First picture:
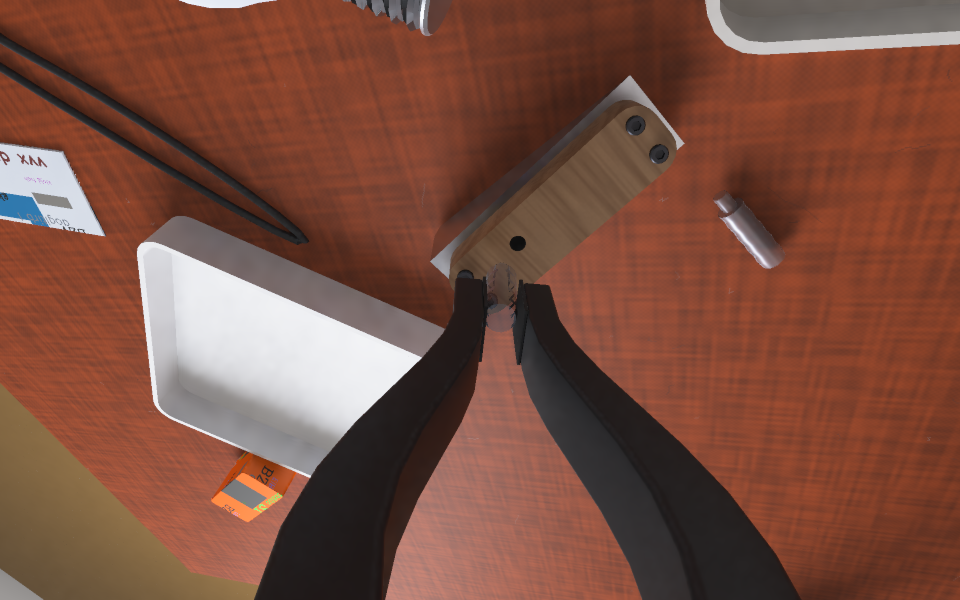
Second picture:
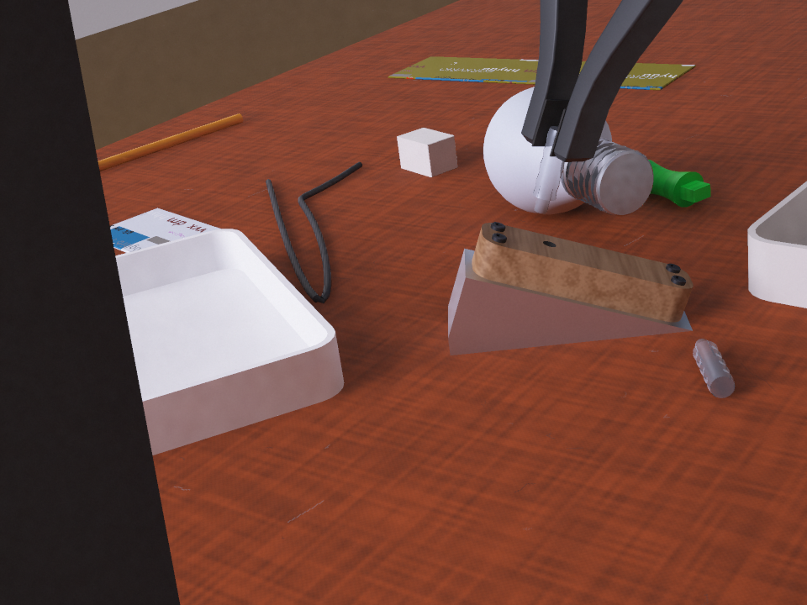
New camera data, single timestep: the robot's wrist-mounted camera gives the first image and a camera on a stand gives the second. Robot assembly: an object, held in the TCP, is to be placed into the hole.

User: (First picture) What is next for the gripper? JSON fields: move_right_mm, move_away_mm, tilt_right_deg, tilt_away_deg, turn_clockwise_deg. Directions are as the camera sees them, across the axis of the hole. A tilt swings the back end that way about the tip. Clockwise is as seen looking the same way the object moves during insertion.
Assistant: {"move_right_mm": 5.4, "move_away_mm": -2.8, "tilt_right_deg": 3, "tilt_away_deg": 1, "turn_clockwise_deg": 0}
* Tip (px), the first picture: (501, 269)
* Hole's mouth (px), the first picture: (517, 243)
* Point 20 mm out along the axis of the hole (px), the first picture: (523, 271)
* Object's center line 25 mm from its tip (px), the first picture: (500, 312)
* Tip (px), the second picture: (540, 211)
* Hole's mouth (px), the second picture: (549, 244)
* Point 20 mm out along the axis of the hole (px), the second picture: (567, 188)
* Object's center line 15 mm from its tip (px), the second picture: (551, 167)
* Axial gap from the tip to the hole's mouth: 10.0 mm
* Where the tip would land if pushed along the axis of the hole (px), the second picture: (531, 239)
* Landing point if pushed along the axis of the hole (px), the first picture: (500, 255)
